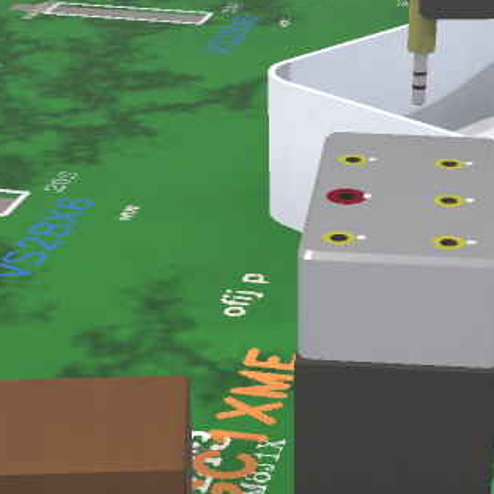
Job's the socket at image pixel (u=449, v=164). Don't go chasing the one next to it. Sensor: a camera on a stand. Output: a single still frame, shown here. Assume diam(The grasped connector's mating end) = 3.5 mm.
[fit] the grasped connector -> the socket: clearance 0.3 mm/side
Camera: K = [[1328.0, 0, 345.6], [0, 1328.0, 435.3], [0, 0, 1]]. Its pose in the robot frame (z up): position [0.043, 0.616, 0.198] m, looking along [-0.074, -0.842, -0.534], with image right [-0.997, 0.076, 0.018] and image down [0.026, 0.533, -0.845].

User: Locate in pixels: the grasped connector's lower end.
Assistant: (418, 103)
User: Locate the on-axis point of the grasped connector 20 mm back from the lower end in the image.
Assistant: (422, 26)
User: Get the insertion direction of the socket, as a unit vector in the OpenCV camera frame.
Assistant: [-0.02, 0.85, 0.53]
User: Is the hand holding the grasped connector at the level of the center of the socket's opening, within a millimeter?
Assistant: No
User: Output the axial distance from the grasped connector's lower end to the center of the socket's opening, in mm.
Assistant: 6.0 mm
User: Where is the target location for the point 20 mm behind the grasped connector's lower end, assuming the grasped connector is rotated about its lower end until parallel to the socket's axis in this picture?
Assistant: (421, 26)
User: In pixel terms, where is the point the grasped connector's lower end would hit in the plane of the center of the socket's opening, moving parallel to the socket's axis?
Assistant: (417, 125)
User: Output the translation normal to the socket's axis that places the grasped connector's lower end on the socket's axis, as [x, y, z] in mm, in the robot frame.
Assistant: [-4.6, 28.0, 0.0]
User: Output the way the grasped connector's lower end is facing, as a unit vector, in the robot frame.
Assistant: [0.01, 0.00, -1.00]
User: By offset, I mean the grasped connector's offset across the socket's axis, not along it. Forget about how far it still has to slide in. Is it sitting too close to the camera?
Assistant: No
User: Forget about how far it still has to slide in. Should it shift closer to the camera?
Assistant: Yes
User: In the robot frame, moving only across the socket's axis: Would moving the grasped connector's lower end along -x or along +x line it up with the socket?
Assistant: -x
